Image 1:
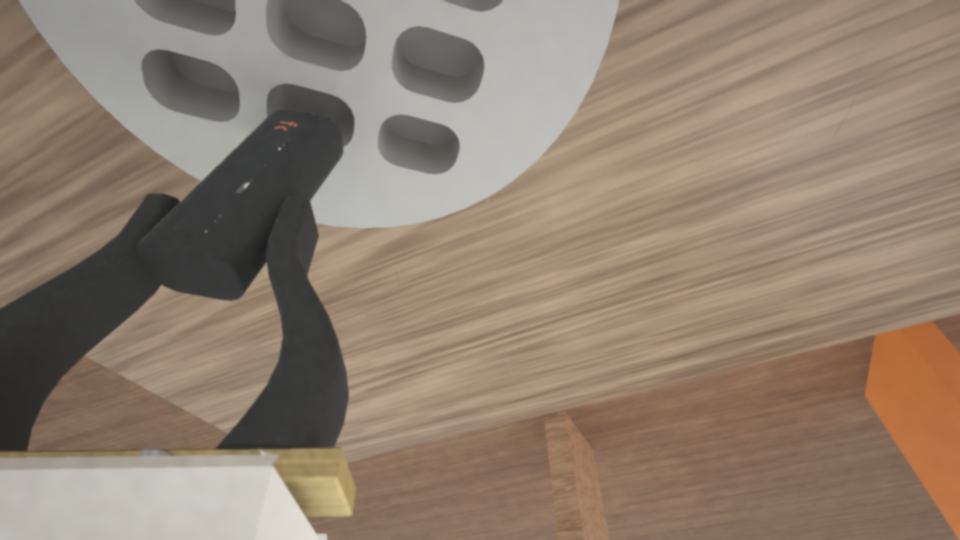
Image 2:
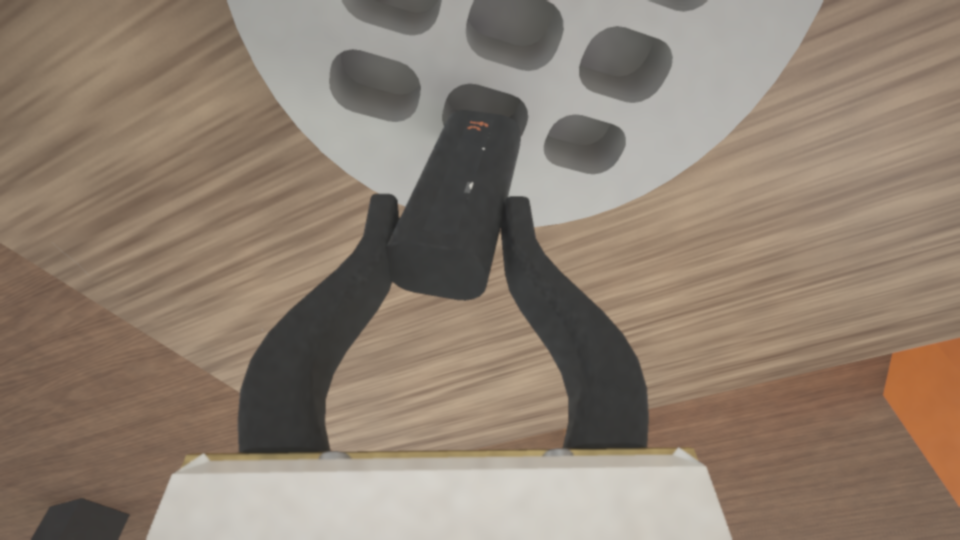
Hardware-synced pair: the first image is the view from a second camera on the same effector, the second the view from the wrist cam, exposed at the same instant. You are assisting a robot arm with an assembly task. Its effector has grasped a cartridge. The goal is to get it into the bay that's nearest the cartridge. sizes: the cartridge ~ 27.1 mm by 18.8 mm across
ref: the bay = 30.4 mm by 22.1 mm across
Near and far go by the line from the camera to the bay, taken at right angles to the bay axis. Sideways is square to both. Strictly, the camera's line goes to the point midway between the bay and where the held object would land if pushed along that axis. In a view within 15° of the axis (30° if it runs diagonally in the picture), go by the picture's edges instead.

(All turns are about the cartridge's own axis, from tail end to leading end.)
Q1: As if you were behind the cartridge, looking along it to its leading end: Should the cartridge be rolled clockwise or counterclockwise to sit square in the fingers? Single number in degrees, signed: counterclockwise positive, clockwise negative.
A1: -0.1
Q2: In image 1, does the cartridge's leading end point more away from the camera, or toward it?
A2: away
